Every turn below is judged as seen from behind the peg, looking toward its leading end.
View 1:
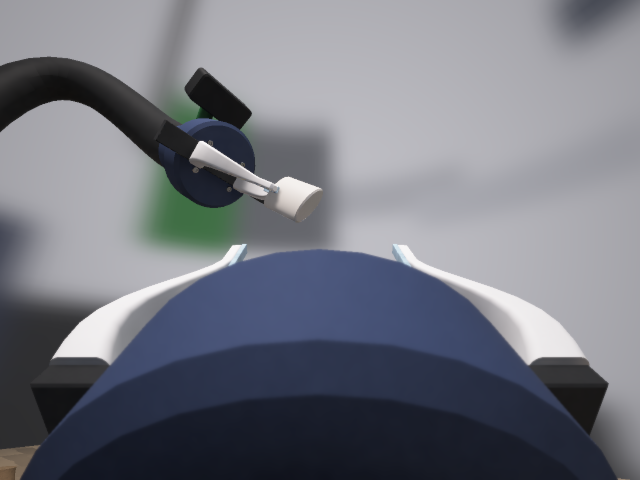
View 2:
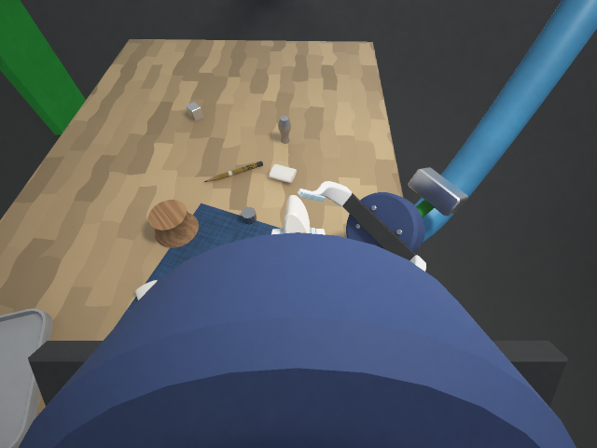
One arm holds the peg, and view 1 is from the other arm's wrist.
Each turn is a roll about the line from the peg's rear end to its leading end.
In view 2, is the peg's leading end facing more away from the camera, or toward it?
Away
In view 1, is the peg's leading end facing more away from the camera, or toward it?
Toward
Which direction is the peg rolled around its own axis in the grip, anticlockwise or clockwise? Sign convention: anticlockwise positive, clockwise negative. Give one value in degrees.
16
